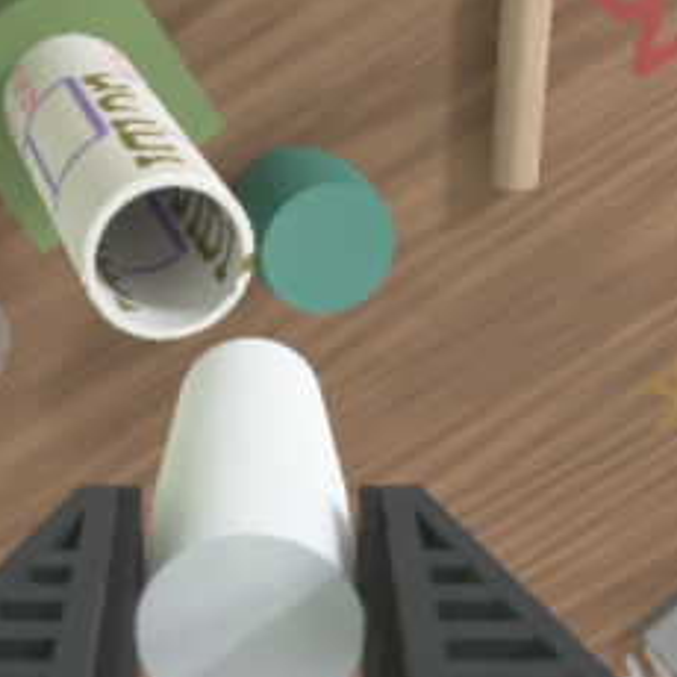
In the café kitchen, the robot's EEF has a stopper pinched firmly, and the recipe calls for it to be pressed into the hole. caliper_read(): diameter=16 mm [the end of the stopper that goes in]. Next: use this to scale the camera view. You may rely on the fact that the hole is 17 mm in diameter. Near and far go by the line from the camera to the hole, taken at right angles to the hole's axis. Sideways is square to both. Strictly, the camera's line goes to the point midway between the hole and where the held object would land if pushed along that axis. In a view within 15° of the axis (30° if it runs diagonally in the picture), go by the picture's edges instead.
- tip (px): (250, 402)
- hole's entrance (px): (169, 259)
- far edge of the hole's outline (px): (205, 318)
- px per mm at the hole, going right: 9.0
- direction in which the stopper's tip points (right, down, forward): [0.00, -0.44, 0.90]
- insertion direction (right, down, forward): [-0.25, -0.43, 0.87]
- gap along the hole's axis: 35.9 mm
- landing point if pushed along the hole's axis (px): (169, 270)

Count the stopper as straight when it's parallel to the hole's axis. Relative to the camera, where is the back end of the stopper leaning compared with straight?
Toward the camera

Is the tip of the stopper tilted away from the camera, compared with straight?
Yes

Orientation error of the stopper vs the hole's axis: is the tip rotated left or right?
right

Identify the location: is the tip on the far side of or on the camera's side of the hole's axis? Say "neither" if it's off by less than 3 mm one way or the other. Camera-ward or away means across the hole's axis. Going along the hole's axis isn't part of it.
neither

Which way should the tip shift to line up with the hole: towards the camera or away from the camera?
towards

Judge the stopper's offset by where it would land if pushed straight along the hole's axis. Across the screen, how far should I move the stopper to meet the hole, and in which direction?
0.7 mm to the right

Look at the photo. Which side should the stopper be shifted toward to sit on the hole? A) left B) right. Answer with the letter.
B
